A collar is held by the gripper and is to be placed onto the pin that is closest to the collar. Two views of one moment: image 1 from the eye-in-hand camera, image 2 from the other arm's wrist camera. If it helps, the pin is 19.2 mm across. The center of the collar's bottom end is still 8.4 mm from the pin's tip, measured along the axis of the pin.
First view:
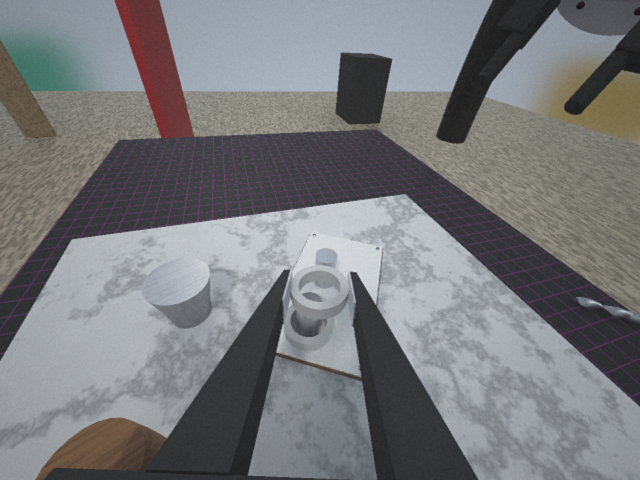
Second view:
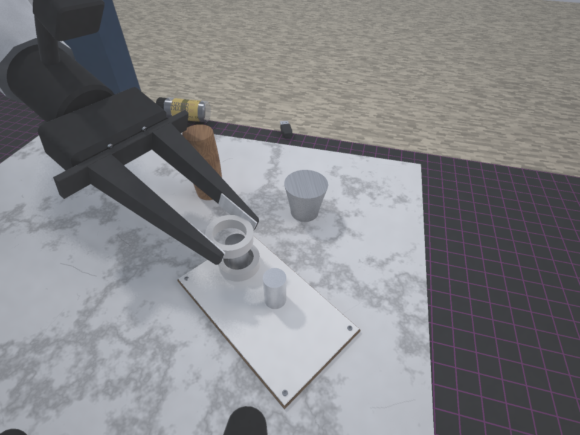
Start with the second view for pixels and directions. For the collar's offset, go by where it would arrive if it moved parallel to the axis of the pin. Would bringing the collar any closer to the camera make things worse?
Yes

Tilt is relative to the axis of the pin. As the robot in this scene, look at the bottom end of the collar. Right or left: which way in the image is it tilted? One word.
left

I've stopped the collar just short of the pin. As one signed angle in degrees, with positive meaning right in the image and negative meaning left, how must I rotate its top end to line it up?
-3°
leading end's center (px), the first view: (319, 295)
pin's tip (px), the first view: (309, 302)
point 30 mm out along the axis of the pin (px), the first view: (311, 274)
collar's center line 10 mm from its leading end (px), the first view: (319, 286)
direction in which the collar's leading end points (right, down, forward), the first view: [-0.02, 0.79, 0.61]
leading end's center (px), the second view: (230, 240)
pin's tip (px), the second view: (235, 241)
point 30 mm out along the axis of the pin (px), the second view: (232, 218)
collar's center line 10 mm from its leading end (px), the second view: (229, 232)
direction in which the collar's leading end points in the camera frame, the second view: [-0.07, 0.69, 0.72]
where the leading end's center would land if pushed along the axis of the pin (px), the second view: (231, 246)
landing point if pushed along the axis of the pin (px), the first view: (318, 302)
